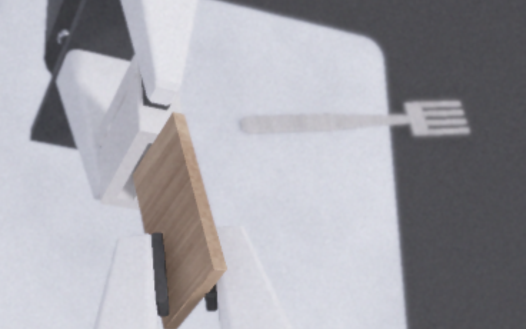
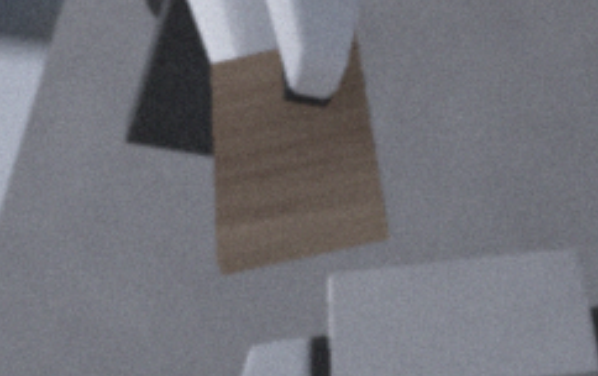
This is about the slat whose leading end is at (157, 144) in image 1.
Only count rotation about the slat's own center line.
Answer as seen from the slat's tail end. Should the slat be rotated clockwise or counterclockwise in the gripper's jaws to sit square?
counterclockwise
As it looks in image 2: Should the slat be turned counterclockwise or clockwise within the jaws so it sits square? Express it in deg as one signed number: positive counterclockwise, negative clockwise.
-30
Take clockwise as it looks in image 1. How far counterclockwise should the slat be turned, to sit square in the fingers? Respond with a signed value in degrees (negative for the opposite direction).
30
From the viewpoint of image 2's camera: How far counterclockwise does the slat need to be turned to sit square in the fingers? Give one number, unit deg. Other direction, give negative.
-30
